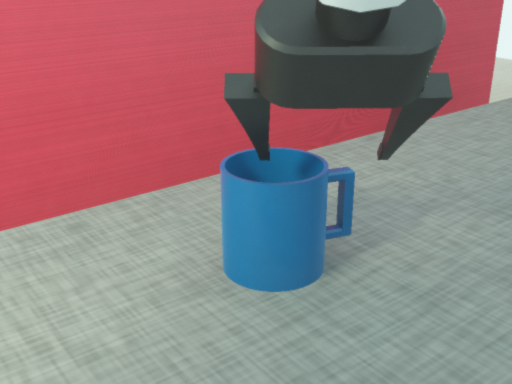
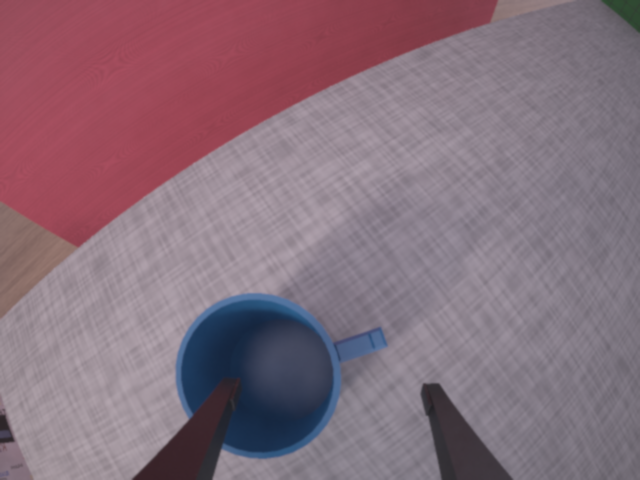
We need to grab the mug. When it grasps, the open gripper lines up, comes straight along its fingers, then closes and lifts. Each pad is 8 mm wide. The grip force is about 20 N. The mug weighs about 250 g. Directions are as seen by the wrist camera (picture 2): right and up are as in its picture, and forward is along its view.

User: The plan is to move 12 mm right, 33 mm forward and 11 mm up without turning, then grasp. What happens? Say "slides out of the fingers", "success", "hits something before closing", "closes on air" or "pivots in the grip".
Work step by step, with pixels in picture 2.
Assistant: Open fingertips: (274, 343) and (426, 345)
Their height above the table: 73 mm
Way in: clear.
The fingers overlap it by 29 mm from their tips.
Width at the pads: 34 mm
Once gripped, the pads press on it about 15° from head-on.
Weight: about 250 g
Center of mass: (280, 370)
The pads can hold that.
Answer: success

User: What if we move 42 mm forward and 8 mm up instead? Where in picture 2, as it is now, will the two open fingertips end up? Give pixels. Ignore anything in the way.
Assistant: (256, 342) and (401, 346)

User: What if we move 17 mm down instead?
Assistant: (244, 412) and (418, 417)
